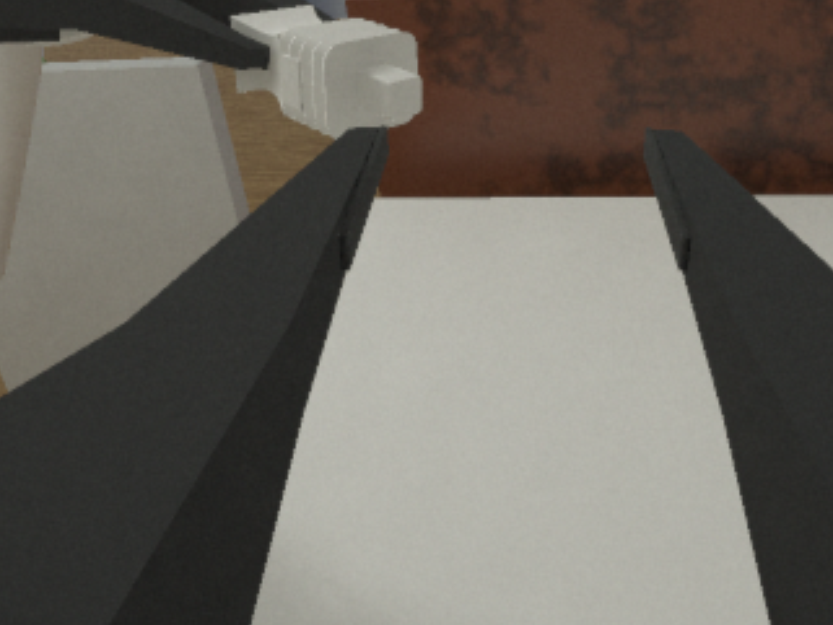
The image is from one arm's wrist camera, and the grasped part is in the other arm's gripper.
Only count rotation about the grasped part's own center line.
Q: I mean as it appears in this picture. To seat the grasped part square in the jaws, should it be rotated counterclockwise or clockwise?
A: clockwise
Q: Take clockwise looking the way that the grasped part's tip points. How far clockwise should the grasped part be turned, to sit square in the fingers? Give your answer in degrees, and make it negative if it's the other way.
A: -8
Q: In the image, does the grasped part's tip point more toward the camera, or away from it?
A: toward
